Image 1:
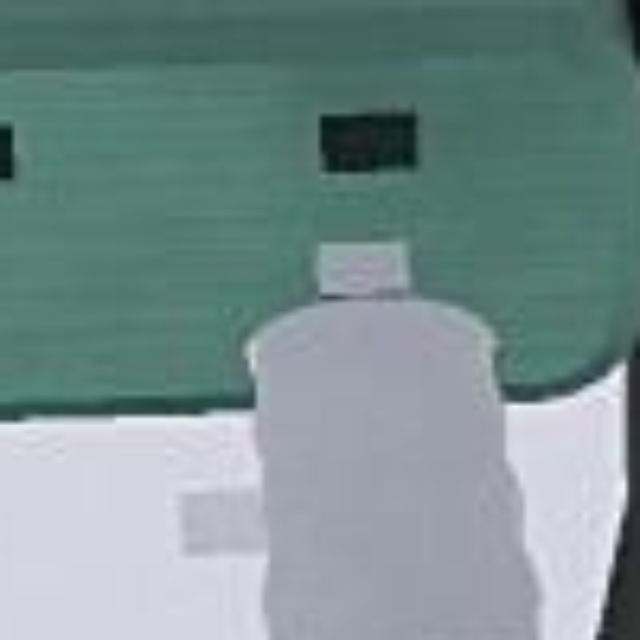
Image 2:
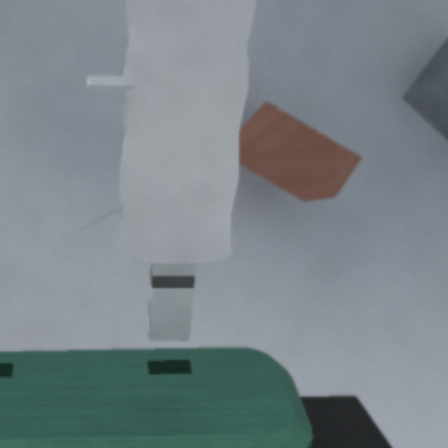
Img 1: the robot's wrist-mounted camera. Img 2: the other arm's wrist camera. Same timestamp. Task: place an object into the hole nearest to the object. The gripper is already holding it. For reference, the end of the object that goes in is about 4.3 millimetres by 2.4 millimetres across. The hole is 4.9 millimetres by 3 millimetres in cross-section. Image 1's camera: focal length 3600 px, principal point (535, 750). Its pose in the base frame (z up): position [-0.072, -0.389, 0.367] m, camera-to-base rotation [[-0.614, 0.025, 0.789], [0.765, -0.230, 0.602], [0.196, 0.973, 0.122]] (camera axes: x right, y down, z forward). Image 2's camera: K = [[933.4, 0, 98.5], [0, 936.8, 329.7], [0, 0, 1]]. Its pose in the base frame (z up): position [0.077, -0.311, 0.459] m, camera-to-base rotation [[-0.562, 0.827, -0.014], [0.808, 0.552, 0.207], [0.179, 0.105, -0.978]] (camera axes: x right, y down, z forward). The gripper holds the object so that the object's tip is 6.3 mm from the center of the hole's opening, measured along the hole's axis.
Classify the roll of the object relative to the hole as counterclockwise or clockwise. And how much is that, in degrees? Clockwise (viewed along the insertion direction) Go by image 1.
0 degrees
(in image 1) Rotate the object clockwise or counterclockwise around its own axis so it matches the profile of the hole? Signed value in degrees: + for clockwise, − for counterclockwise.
0
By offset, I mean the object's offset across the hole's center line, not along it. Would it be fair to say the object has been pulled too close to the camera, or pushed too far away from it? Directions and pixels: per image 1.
pushed
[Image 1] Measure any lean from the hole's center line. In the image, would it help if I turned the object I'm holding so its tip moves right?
Yes
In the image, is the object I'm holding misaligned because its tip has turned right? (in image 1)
No
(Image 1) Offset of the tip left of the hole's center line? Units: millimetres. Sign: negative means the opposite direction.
+1
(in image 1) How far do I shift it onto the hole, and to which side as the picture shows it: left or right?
1 mm to the right
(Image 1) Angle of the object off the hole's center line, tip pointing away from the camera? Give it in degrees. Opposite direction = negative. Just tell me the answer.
-2
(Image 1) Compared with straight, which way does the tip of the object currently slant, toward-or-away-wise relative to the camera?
Toward the camera
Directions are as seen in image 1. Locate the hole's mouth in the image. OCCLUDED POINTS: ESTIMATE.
(369, 142)
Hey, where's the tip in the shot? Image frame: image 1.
(361, 265)
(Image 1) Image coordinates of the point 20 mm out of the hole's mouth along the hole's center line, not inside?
(378, 293)
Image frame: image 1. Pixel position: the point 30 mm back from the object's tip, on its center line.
(395, 549)
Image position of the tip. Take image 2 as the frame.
(168, 335)
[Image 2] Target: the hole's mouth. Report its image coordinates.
(169, 366)
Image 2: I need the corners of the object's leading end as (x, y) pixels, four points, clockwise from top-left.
(147, 329), (187, 329), (189, 341), (148, 341)
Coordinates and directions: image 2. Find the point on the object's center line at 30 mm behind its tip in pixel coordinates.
(187, 45)
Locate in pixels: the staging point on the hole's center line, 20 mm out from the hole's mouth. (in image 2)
(175, 198)
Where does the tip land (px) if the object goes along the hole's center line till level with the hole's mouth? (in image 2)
(166, 386)
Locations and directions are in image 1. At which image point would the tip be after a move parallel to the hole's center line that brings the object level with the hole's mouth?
(359, 218)
